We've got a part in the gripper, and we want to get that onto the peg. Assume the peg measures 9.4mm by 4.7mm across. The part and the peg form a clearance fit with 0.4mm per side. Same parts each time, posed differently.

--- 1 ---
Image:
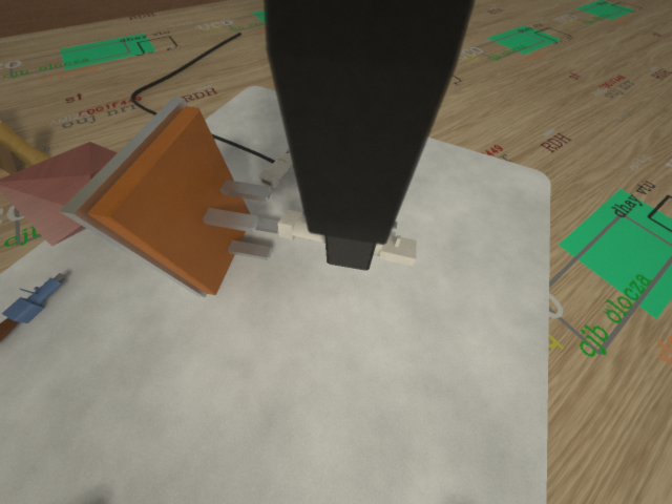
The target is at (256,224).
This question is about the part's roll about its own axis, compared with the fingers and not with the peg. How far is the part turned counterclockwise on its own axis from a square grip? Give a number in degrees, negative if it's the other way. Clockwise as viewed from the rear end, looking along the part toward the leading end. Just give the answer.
-18
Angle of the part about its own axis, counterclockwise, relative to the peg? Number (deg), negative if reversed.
-19
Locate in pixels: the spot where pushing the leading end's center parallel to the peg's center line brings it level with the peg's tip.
(253,217)

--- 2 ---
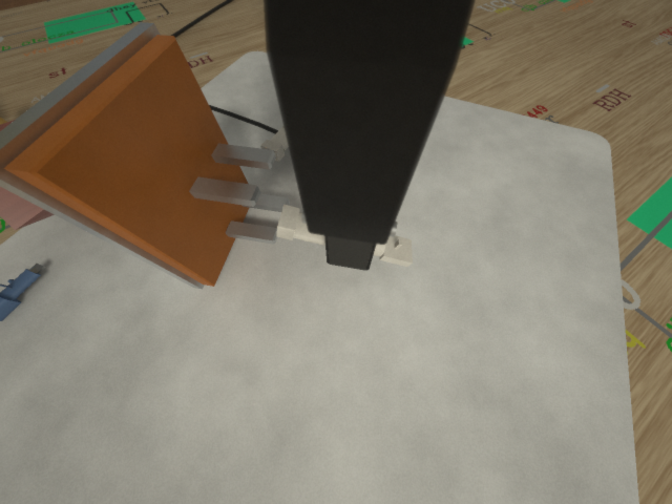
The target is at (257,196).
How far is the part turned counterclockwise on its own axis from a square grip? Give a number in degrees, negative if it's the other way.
-1
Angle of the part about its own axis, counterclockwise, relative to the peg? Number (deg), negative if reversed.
-4
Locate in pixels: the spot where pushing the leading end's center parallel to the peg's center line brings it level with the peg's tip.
(263,217)

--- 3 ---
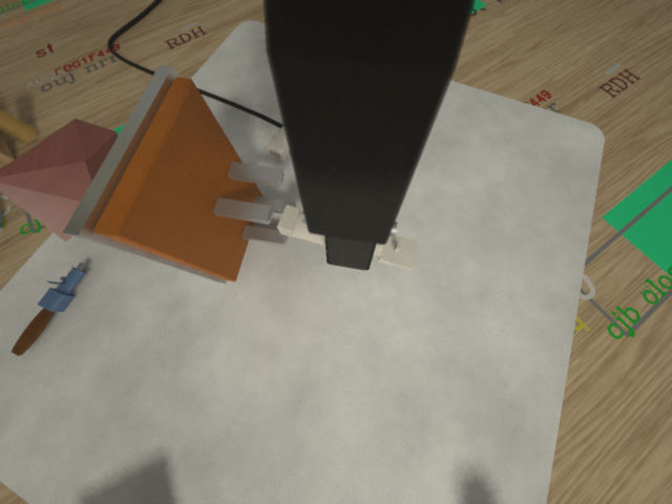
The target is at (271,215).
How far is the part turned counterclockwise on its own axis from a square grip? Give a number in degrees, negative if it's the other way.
+11
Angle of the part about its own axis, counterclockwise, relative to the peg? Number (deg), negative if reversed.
-2
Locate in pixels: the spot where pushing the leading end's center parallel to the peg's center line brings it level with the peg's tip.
(273,217)

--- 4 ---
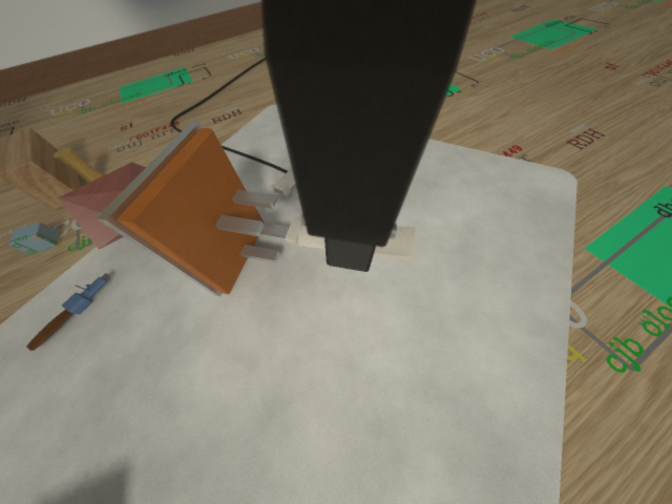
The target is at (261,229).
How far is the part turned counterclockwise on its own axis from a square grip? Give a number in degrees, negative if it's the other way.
+9
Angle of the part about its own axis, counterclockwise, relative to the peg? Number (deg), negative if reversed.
+11
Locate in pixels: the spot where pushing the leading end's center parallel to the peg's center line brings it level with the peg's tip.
(260,227)

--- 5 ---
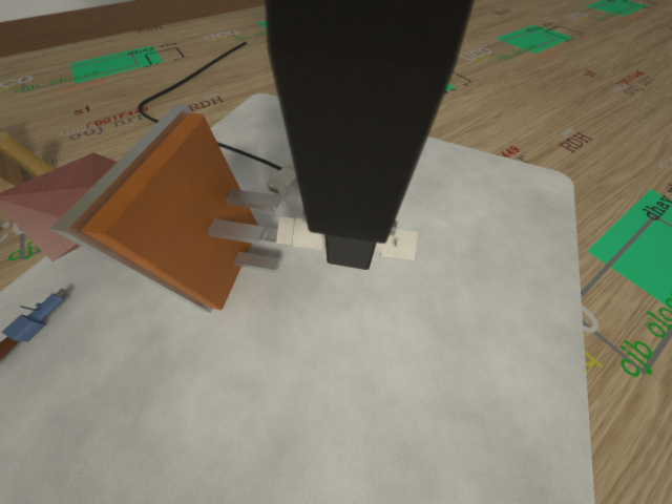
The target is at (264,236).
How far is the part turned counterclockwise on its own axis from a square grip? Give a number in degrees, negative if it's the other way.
+31
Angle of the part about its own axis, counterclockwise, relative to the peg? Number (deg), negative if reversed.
+31
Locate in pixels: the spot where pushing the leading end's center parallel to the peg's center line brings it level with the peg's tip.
(265,228)

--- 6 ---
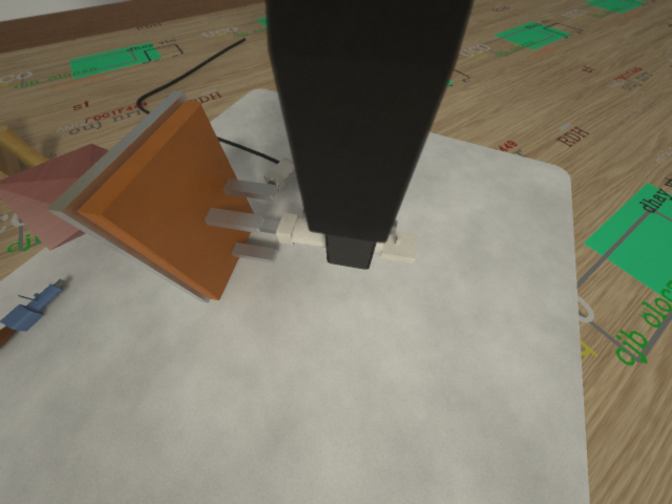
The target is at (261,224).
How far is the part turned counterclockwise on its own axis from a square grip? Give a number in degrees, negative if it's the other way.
0
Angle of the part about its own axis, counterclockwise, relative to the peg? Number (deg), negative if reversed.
0
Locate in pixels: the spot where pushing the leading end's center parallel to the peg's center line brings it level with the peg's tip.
(261,224)

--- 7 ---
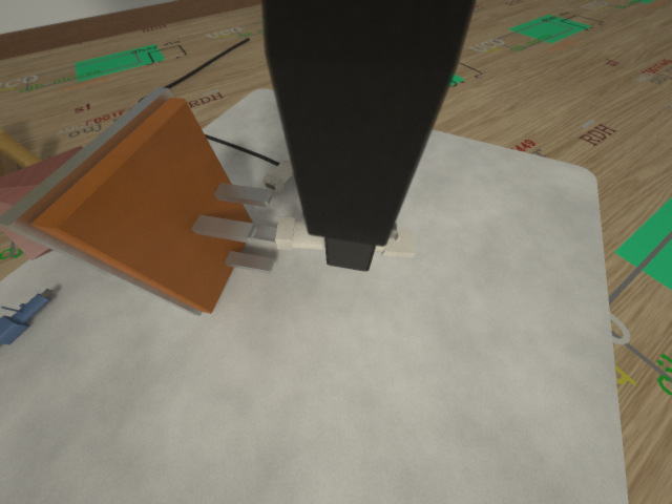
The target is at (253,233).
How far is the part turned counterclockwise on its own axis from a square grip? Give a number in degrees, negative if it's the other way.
+1
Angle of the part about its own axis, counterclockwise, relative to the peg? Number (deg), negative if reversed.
+1
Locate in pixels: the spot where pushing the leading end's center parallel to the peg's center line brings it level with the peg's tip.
(258,229)

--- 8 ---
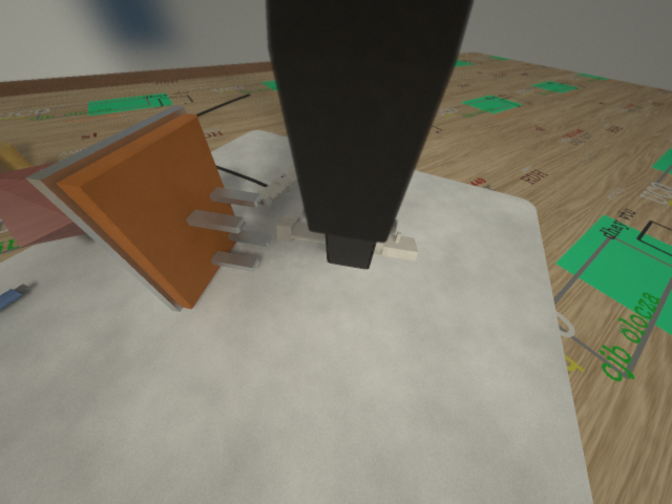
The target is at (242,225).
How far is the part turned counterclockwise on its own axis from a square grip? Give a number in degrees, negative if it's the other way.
-28
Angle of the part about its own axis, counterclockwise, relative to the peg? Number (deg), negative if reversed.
-17
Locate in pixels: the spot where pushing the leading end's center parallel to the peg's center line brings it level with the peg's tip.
(241,220)
